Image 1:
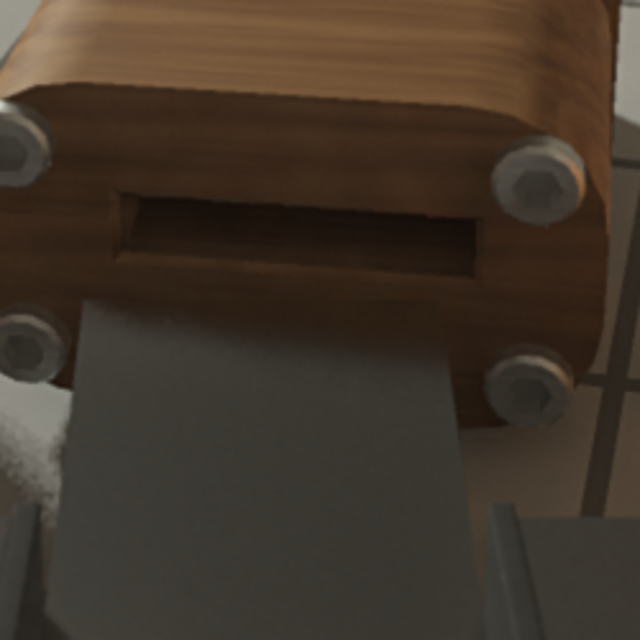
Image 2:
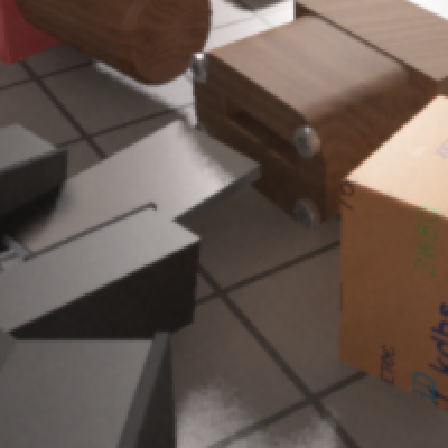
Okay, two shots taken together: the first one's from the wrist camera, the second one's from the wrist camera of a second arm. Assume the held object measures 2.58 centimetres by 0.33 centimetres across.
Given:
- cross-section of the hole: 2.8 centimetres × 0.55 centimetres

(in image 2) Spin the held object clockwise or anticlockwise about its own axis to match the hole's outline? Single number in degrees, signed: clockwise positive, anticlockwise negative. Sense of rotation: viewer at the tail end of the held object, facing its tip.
-1
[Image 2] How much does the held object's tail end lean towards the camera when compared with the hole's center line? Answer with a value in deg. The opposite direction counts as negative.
7
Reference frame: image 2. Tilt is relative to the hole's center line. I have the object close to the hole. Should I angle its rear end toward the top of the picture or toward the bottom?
Top
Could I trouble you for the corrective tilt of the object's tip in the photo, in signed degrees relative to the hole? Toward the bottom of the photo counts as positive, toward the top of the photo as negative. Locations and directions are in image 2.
+6°
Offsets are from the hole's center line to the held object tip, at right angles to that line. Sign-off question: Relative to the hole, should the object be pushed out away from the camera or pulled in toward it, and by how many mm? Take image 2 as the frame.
In toward the camera, 0.8 mm
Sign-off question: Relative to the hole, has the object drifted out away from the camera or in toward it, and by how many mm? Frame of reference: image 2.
Out away from the camera, 0.8 mm
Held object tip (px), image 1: x=261, y=317
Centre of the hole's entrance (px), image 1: x=294, y=240
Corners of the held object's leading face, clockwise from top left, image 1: x=84, y=298, x=439, y=298, x=437, y=335, x=85, y=335
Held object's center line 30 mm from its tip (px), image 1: x=263, y=618
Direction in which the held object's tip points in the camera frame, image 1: [0.00, -0.44, 0.90]
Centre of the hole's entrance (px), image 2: x=259, y=133
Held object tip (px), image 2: x=219, y=147
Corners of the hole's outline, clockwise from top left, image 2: x=223, y=97, x=297, y=149, x=297, y=170, x=224, y=117
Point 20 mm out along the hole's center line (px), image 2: x=184, y=164
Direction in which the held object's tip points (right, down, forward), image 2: [0.64, -0.36, 0.68]
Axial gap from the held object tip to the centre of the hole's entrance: 10.2 mm
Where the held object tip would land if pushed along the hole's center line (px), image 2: x=257, y=131
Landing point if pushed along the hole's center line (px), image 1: x=282, y=239
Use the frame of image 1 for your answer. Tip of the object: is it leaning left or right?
Left.
